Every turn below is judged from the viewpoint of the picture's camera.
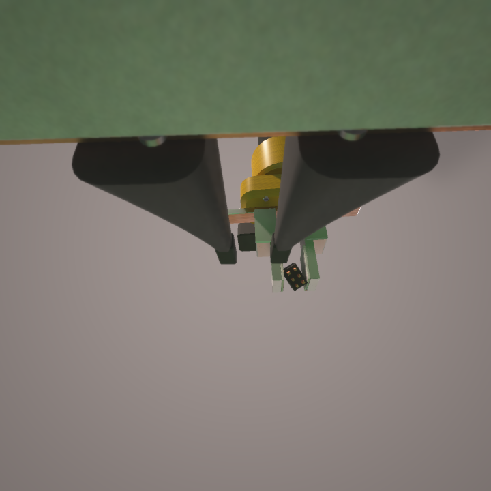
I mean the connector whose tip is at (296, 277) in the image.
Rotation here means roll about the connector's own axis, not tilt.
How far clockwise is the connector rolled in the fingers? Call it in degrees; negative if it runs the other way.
-28.6
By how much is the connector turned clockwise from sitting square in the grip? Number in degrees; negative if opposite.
-28.6
